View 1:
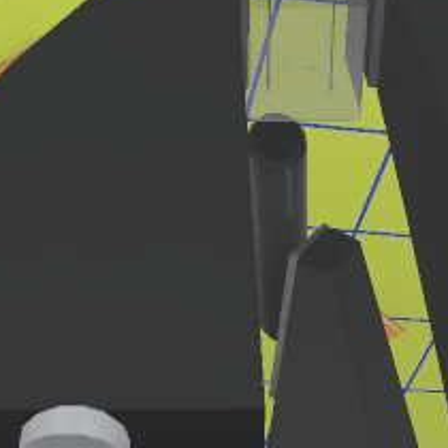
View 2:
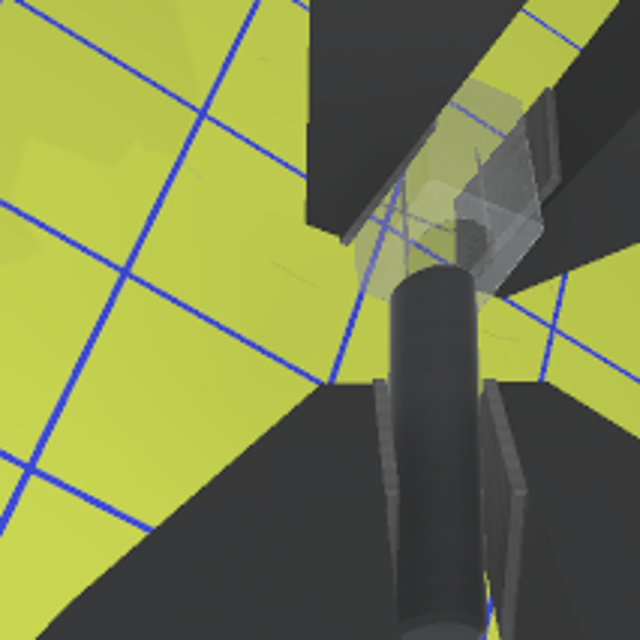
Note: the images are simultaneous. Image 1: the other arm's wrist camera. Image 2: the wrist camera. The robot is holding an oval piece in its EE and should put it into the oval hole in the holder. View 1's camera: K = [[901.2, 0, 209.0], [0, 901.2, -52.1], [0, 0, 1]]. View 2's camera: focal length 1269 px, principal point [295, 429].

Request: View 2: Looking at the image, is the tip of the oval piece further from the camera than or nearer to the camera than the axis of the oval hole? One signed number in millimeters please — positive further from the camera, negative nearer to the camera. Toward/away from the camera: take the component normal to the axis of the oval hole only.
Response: -2.2
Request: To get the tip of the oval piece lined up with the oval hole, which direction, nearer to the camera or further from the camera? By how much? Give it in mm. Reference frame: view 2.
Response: further, 2.2 mm
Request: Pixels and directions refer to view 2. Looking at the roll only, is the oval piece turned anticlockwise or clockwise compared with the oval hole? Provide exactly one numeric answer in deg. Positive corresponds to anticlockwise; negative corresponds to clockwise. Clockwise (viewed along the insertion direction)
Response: -2
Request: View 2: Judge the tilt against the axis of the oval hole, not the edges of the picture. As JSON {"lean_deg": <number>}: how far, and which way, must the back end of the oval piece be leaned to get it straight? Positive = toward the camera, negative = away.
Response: {"lean_deg": 11}
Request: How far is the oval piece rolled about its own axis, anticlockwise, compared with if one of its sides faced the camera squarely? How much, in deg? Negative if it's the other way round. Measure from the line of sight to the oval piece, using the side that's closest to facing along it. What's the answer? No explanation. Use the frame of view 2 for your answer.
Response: -32
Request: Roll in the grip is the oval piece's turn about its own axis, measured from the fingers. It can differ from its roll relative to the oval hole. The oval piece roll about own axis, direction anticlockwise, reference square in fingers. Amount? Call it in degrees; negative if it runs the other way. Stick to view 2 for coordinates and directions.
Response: -28
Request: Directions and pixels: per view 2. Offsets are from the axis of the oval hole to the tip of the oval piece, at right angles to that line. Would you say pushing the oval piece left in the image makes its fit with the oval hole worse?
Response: Yes
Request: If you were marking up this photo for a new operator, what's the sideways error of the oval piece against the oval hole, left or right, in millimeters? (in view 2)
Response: Left, 1.9 mm
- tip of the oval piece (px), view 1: [276, 136]
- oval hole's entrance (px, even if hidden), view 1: [298, 88]
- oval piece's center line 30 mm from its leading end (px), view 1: [281, 285]
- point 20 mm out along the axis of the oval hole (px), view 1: [294, 216]
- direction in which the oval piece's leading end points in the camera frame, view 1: [-0.06, -0.84, -0.54]
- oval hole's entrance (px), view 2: [448, 260]
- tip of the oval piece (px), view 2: [432, 290]
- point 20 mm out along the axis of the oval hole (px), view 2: [462, 401]
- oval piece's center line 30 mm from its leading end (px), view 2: [435, 567]
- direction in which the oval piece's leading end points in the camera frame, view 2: [0.05, -0.86, 0.51]
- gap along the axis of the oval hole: 6.7 mm
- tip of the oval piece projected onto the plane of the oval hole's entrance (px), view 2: [428, 246]
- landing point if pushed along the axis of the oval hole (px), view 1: [277, 91]
